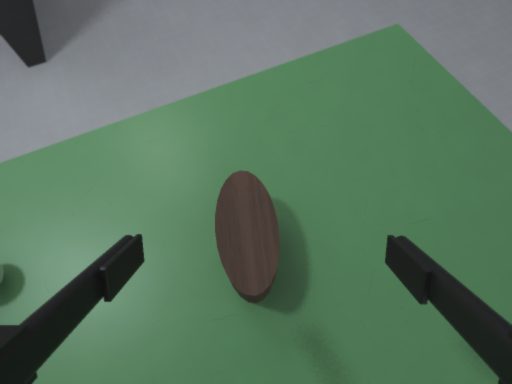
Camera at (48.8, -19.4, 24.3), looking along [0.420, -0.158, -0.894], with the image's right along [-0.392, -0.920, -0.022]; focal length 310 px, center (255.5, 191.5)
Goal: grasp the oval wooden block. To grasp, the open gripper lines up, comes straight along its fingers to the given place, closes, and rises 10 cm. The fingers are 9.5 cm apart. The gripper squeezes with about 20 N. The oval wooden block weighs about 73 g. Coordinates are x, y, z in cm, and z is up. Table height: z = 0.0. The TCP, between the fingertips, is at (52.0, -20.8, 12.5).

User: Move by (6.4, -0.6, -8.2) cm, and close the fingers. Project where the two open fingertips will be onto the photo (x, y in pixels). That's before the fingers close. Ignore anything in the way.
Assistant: (169, 197) and (301, 197)

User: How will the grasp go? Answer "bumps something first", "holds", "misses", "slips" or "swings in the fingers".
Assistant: misses
